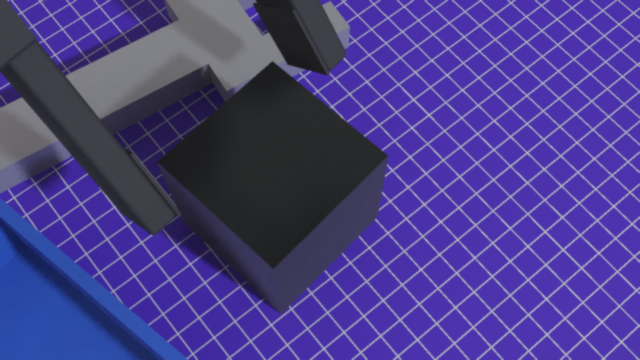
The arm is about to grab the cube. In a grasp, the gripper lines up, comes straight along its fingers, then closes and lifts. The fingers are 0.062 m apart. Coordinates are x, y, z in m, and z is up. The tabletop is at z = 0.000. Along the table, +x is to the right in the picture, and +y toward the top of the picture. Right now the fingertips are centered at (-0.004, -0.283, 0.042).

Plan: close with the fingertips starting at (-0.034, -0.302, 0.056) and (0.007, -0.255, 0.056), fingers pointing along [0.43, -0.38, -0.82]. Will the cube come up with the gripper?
No.
